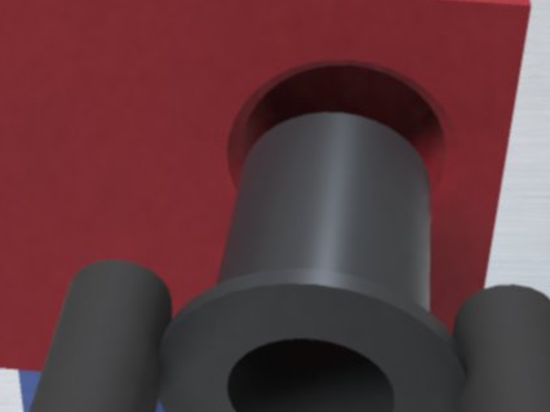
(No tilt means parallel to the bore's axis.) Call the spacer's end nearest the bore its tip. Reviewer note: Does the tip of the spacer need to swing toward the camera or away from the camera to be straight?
The tip needs to swing 5° away from the camera.

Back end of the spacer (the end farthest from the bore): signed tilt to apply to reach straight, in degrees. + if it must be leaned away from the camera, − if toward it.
-5°

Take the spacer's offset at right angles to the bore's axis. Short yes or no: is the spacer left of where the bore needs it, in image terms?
Yes

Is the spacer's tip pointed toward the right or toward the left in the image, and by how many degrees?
Toward the right, 2°

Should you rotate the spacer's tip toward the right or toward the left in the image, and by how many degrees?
Toward the left, 2°

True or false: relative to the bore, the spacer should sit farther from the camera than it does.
True
